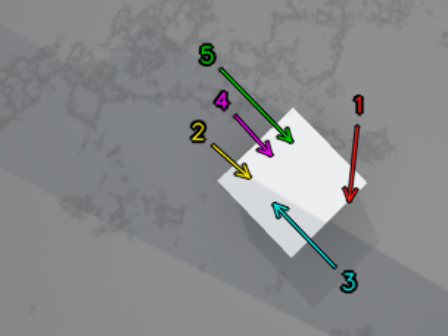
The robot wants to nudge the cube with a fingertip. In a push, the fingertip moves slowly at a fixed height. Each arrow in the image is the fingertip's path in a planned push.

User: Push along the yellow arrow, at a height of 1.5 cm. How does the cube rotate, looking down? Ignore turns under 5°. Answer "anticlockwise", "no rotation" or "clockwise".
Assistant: anticlockwise
